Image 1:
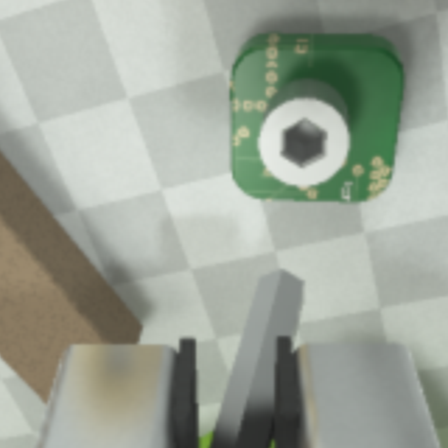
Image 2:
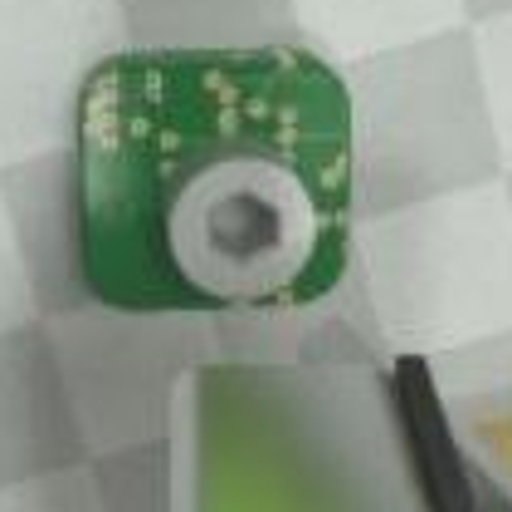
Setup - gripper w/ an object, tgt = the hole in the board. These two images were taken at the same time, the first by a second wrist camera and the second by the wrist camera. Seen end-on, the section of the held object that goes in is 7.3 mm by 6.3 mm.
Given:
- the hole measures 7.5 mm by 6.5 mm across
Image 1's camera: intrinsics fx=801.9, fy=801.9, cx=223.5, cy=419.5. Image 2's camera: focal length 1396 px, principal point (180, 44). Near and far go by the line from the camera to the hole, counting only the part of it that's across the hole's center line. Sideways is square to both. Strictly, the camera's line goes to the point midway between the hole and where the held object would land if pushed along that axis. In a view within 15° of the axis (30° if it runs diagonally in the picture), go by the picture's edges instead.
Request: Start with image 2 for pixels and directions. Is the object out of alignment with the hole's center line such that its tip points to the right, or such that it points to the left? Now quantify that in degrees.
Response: Can't tell exactly from this view: somewhere between 13° left and 26° right. I'd look again from closer, or from another side.

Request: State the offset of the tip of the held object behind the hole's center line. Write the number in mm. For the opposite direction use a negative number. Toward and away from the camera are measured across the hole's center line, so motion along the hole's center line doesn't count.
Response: -3

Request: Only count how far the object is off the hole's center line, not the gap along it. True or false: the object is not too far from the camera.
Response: True

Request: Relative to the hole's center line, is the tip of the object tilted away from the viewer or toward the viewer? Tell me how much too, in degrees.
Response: Can't tell exactly from this view: probably between 22° toward and 17° away. A closer look or another angle would help.
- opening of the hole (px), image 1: (303, 143)
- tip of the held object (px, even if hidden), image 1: (282, 288)
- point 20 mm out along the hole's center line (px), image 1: (299, 196)
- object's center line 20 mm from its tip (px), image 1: (257, 384)
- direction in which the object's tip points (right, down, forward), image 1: [0.20, -0.70, 0.68]
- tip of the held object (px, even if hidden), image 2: (336, 357)
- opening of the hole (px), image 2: (243, 229)
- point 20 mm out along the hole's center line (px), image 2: (273, 303)
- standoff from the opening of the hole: 40 mm
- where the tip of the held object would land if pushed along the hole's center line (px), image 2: (258, 193)
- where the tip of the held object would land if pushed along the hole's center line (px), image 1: (293, 165)

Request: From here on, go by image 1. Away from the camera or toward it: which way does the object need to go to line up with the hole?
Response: toward

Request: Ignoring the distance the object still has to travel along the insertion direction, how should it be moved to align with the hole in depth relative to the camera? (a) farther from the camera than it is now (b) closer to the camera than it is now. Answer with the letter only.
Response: b
